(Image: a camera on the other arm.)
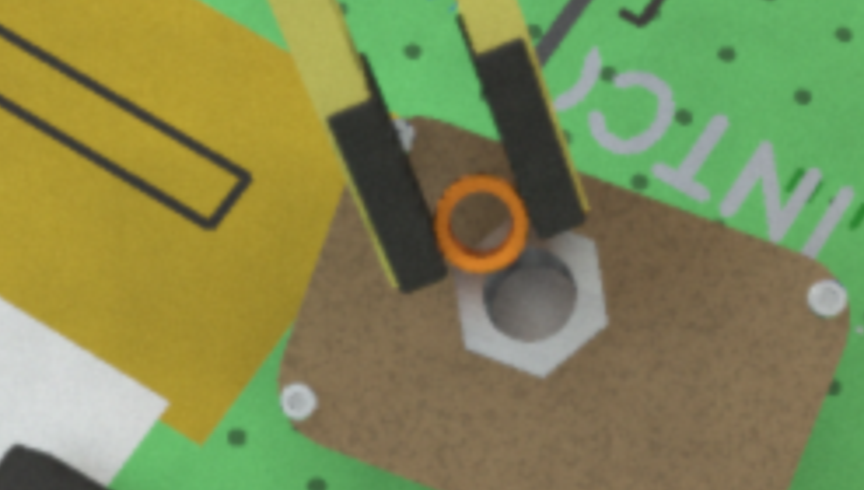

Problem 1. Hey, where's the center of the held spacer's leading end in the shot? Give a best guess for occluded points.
(481, 218)
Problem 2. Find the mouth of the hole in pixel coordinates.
(529, 295)
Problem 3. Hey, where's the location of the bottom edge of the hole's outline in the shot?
(529, 342)
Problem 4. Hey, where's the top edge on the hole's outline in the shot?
(529, 247)
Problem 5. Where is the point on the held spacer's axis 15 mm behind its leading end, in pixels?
(481, 224)
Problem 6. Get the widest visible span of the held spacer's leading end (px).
92 px
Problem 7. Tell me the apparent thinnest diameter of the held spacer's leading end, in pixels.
90 px
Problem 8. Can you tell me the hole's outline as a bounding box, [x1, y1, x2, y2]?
[482, 247, 576, 342]
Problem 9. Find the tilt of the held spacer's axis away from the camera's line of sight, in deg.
3 deg
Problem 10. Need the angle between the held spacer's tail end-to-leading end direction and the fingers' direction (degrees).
69 deg
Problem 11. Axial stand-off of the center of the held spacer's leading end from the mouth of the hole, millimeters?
Unclear when looking along the axis: roughly 1 to 30 mm. A side view would settle it.
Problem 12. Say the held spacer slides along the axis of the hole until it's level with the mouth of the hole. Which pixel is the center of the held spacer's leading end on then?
(486, 229)
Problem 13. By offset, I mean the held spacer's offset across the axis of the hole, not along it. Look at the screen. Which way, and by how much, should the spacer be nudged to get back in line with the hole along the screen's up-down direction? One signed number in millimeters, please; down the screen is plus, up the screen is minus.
+10.6 mm
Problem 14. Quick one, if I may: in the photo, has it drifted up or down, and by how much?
Up, 10.6 mm
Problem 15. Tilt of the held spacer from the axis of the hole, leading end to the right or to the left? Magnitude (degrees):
Left, 4 deg
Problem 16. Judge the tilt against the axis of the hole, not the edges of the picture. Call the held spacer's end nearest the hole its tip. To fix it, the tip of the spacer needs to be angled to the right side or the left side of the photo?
It needs to be angled to the right side.
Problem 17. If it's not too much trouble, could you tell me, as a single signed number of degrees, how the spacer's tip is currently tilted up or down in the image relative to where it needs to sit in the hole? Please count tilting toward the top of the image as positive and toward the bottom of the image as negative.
+12°
